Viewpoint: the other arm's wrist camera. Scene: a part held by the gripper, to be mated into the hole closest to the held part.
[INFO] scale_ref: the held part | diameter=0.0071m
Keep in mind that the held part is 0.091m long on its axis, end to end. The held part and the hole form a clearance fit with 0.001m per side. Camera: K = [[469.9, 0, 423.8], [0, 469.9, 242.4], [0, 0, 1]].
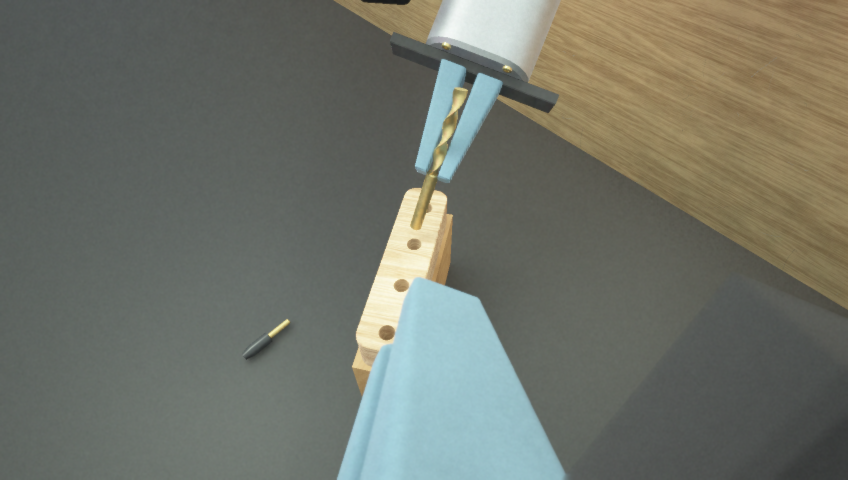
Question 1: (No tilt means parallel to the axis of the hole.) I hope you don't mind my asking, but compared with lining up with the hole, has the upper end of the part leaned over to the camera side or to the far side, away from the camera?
Far side

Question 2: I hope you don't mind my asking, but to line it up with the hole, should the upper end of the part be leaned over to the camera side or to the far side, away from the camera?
Camera side

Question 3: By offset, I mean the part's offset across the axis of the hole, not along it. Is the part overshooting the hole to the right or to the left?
right

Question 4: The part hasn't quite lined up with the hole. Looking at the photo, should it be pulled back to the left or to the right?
It should be pulled back to the left.

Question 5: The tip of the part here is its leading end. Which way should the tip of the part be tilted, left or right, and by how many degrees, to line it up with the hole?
Right, 16 degrees

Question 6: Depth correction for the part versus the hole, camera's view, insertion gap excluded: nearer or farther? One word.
nearer

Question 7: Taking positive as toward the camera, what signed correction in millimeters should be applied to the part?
+7 mm

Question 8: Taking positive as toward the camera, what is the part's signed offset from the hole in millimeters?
-7 mm
